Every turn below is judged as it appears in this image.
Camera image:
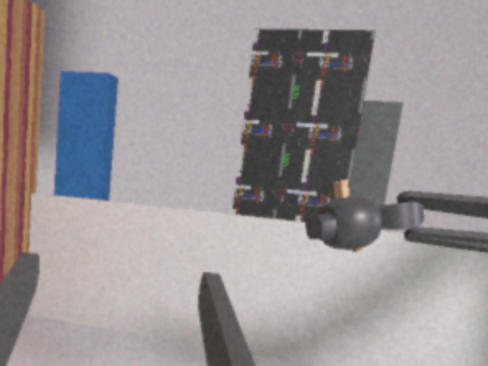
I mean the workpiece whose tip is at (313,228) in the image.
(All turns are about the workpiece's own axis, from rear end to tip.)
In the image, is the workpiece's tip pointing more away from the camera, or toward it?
toward

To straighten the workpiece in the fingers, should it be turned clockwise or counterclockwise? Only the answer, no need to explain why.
counterclockwise
